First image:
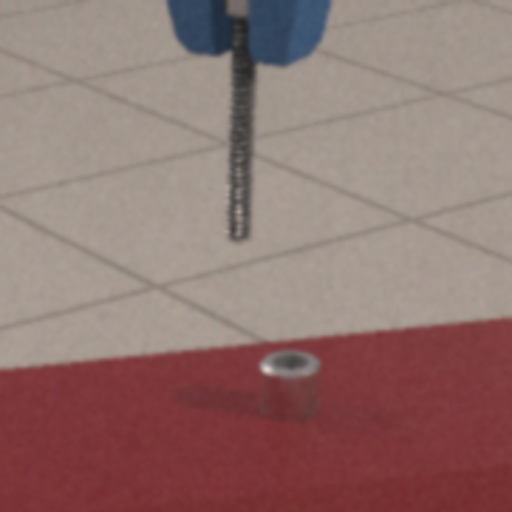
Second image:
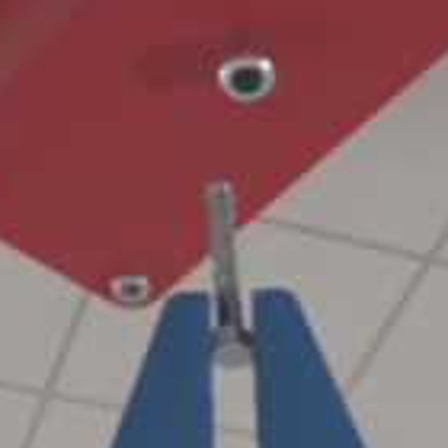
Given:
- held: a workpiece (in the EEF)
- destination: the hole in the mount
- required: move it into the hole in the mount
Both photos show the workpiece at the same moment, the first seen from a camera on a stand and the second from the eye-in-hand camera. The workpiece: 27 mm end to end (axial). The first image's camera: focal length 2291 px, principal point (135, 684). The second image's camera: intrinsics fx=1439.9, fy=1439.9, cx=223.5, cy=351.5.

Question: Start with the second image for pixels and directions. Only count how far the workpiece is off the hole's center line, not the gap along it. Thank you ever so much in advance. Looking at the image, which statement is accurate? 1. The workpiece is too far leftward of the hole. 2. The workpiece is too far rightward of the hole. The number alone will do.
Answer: 1

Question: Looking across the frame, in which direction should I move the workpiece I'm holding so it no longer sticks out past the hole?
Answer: To the right.

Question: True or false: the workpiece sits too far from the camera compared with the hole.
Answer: True

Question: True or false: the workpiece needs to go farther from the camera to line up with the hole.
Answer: False

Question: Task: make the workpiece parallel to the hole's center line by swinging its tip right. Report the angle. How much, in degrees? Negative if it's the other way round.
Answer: 1

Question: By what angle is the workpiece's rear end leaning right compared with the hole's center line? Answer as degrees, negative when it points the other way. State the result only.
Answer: 1
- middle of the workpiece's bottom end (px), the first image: (238, 238)
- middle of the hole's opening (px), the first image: (290, 361)
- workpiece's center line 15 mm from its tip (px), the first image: (242, 103)
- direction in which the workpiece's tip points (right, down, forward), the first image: [-0.01, 0.86, 0.51]
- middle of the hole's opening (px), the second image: (247, 80)
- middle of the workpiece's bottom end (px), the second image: (218, 190)
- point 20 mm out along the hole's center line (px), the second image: (254, 186)
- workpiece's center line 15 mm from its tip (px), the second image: (225, 277)
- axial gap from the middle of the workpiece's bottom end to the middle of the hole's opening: 15.2 mm
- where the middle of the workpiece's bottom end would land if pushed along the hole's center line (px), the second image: (215, 111)
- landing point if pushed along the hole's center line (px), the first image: (237, 367)

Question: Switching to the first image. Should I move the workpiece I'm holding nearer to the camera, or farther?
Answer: I should move it farther.

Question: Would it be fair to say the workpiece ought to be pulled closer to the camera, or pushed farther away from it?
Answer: pushed
